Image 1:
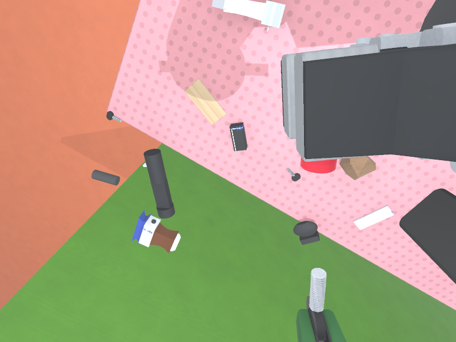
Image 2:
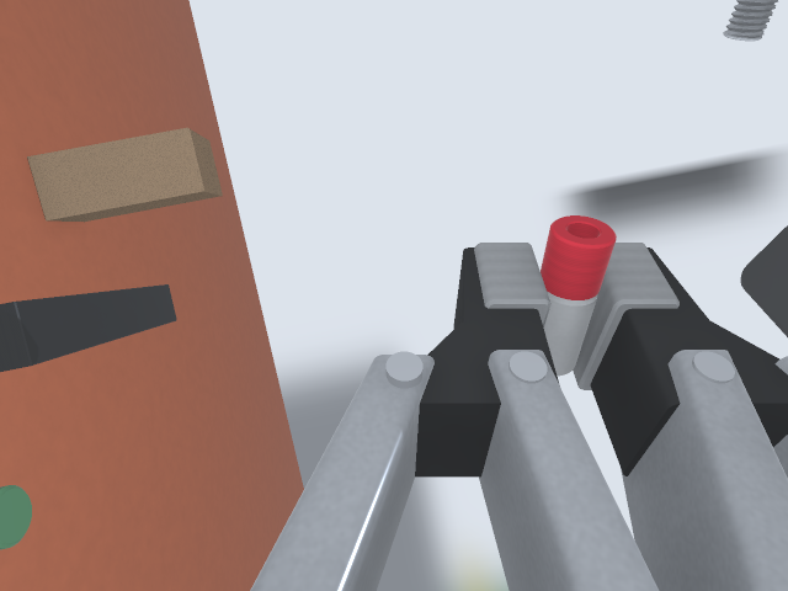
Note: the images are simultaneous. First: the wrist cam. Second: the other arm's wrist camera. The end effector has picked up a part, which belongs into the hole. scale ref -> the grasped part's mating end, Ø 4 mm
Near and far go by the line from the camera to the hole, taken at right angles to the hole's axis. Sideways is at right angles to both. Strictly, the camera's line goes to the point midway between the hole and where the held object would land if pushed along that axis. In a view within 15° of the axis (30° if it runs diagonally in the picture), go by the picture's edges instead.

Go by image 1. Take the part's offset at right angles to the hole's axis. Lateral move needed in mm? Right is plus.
-3.8 mm

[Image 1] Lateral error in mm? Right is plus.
3.8 mm

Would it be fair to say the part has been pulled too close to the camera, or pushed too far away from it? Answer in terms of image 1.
pulled

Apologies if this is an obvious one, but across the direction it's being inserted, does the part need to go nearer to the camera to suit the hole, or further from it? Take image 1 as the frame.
further

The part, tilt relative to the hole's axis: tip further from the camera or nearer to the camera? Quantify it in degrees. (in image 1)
1° nearer

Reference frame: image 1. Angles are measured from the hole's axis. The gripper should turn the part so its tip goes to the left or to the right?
So the tip goes to the right.

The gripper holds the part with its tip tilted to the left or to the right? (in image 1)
The tip is tilted to the left.
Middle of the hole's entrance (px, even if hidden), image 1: x=317, y=167
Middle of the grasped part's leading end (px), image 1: x=318, y=272
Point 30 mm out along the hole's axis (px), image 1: x=306, y=257
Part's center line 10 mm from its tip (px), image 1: x=316, y=301
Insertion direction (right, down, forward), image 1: [0.00, -0.93, -0.37]
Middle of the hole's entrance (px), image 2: x=583, y=229
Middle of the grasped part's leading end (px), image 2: x=741, y=36
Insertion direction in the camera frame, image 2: [0.00, 0.79, 0.61]
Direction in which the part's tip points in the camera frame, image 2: [0.00, 0.75, 0.66]
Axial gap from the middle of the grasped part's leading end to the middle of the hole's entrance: 25.0 mm
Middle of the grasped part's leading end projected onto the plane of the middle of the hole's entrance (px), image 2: x=666, y=229
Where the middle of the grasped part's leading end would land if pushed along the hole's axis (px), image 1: x=331, y=186

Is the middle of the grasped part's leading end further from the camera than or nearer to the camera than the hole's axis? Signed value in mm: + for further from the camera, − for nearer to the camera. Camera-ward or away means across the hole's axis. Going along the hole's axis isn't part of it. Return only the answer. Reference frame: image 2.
5.8

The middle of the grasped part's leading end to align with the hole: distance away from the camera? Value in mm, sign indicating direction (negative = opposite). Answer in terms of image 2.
-5.8
